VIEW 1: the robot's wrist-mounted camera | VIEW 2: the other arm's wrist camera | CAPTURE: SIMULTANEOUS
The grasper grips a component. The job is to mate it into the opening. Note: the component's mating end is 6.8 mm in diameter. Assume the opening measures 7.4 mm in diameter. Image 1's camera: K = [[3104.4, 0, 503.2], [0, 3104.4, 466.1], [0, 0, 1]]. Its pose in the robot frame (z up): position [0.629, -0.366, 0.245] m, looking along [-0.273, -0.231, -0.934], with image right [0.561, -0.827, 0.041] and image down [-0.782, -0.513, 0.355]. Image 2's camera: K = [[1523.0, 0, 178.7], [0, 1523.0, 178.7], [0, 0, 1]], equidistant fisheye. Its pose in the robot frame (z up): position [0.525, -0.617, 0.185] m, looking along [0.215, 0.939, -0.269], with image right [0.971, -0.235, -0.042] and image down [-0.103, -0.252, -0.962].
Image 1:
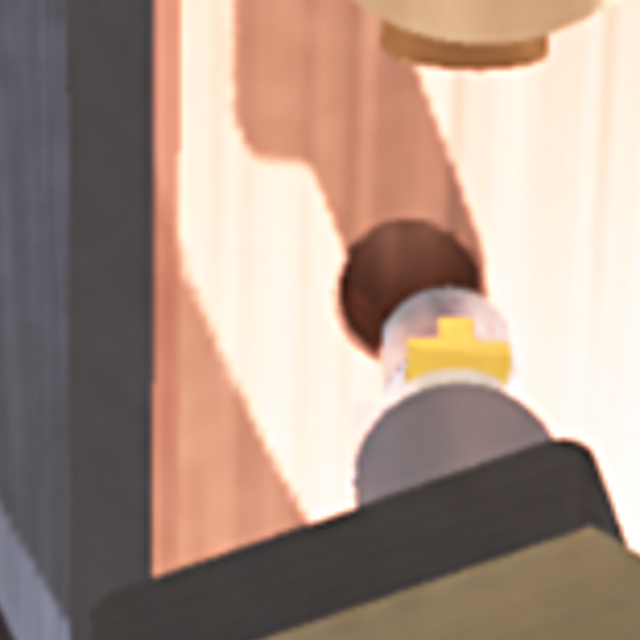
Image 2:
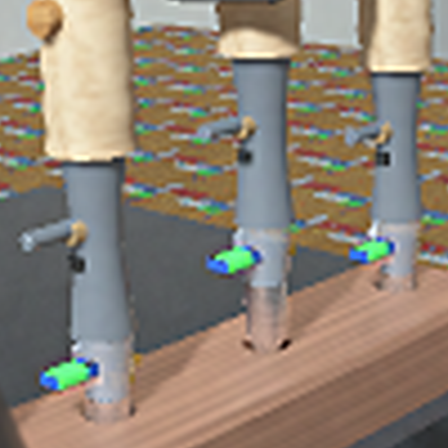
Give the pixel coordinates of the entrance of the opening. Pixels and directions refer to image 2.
(266, 342)

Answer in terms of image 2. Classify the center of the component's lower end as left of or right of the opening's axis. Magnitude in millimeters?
right, 0.1 mm

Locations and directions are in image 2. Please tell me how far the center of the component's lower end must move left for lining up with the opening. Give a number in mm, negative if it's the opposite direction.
0.1

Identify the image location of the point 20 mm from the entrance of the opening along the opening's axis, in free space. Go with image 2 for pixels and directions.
(263, 226)

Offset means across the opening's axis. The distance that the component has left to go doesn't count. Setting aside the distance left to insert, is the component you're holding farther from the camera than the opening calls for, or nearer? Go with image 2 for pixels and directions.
Nearer

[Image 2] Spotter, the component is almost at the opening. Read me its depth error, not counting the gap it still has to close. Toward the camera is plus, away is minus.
+2.8 mm

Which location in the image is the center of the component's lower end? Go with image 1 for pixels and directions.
(445, 333)

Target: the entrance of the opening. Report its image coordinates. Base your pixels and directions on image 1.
(410, 294)

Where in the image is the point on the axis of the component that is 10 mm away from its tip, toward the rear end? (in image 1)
(451, 397)

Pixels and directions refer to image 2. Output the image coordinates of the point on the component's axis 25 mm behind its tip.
(264, 199)

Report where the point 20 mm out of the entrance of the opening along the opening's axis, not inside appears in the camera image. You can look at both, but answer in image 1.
(415, 427)

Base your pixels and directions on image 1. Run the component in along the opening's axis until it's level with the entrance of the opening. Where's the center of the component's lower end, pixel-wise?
(445, 332)

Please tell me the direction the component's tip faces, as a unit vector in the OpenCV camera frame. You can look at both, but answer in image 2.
[0.04, 0.96, 0.27]

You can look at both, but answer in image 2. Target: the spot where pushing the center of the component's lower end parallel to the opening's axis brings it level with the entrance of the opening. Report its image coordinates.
(267, 349)

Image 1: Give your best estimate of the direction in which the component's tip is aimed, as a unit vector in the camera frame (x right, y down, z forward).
[-0.04, -0.35, 0.93]

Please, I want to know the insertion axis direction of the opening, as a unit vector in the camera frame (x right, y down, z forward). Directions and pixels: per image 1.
[-0.04, -0.36, 0.93]

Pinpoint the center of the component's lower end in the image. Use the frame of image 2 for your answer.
(267, 348)

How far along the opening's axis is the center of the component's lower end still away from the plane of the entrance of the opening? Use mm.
0.2 mm
